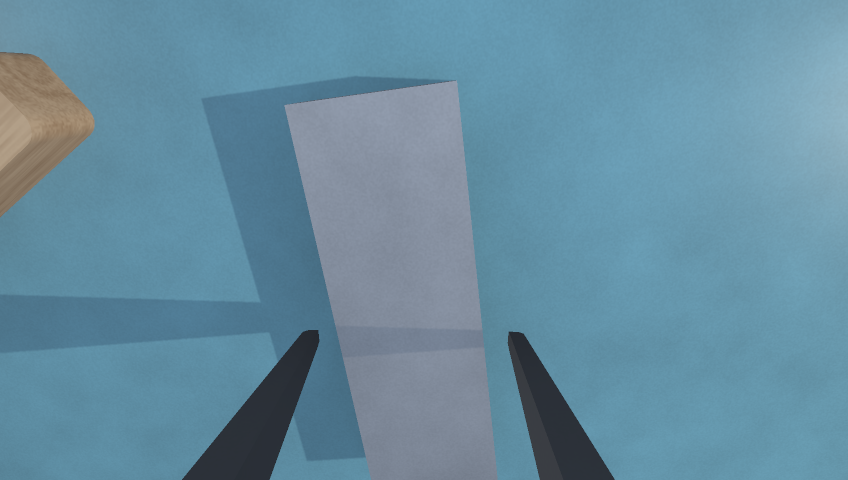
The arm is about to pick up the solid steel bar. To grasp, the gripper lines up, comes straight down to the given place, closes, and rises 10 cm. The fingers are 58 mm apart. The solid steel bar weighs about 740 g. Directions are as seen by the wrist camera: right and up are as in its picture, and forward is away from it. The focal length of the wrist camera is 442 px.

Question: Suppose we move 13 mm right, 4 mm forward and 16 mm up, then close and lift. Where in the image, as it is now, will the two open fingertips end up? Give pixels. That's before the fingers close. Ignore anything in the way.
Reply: [363, 280] and [547, 282]

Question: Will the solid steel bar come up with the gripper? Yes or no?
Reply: No
